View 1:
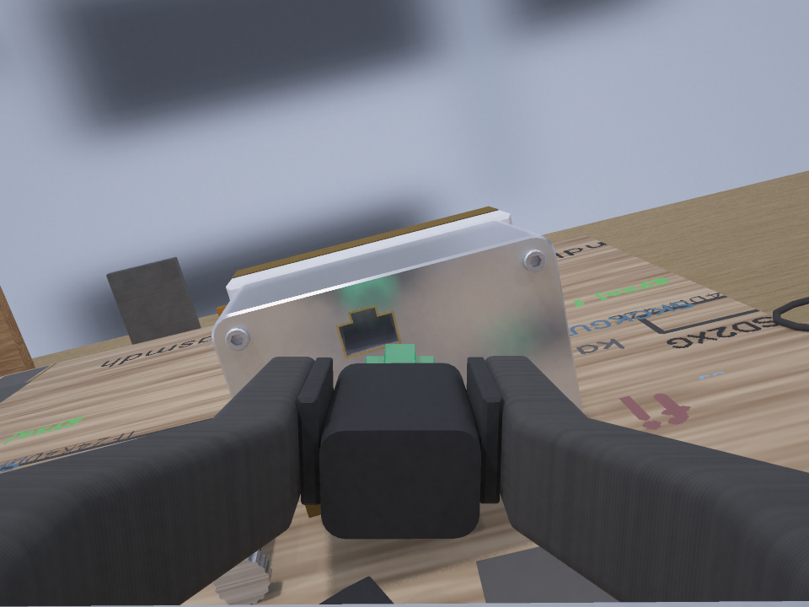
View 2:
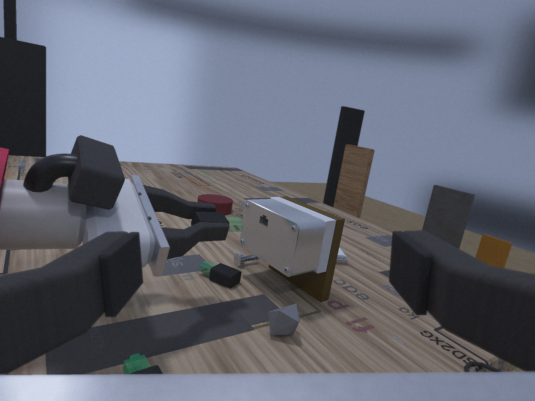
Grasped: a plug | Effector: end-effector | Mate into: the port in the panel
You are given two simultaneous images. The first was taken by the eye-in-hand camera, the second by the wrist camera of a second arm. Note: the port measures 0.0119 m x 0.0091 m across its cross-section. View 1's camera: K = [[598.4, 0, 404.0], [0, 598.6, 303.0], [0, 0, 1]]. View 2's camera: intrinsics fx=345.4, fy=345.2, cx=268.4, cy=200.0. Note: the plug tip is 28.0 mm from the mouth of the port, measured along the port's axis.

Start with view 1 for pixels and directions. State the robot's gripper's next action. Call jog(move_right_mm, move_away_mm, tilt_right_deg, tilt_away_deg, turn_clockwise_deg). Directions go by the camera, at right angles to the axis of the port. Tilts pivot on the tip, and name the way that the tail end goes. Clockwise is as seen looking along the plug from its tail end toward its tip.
jog(-3.6, 0.1, 6, 4, -14)
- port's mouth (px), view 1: (369, 334)
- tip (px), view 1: (400, 374)
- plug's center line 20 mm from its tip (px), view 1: (400, 418)
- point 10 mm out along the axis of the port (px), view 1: (372, 348)
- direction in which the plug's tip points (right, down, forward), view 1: [-0.01, -0.20, 0.98]
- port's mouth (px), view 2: (263, 221)
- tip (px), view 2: (240, 224)
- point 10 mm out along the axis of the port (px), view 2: (254, 222)
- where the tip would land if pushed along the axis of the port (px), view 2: (266, 222)
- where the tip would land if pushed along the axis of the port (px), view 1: (384, 329)
